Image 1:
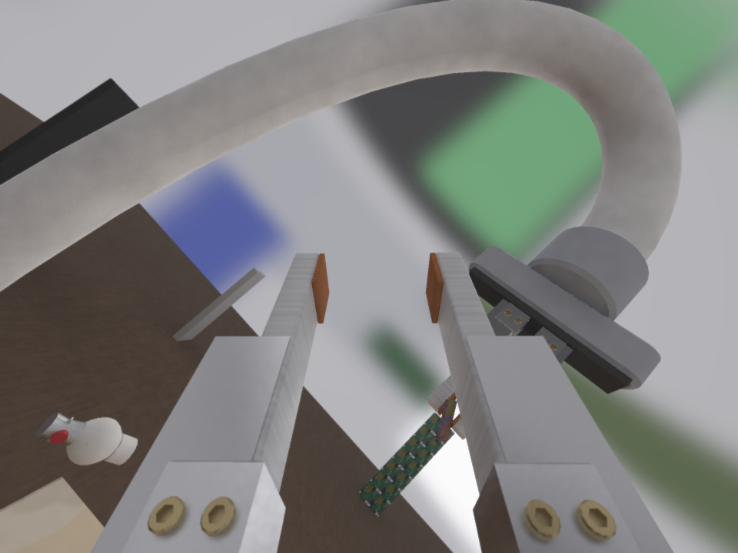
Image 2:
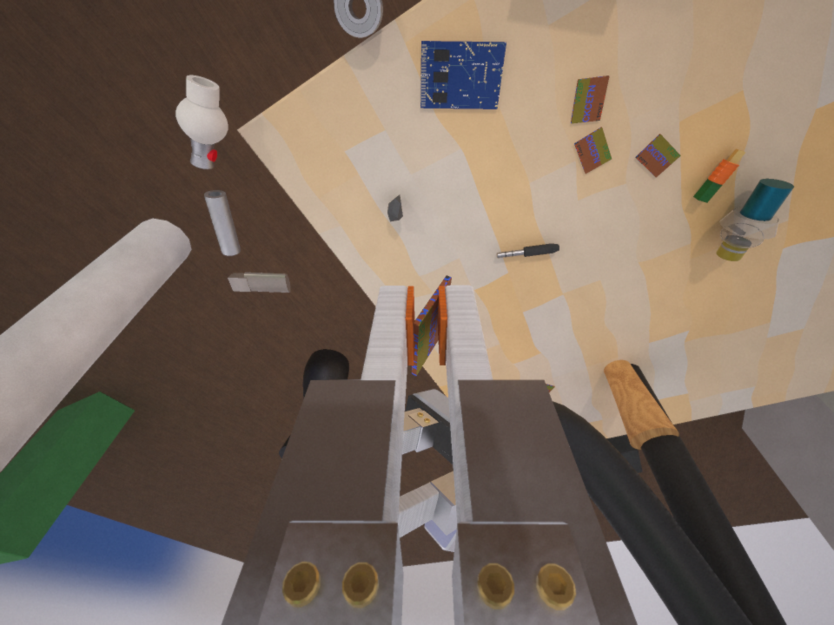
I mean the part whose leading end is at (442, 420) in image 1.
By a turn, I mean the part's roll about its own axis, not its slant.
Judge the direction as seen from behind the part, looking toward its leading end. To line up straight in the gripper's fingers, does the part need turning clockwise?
no
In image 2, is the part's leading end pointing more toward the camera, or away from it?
away
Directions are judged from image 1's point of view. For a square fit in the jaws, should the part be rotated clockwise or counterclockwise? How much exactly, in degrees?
28 deg clockwise
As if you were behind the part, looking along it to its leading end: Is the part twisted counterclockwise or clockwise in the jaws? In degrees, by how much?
28 deg clockwise
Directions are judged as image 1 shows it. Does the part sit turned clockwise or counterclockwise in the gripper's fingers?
counterclockwise
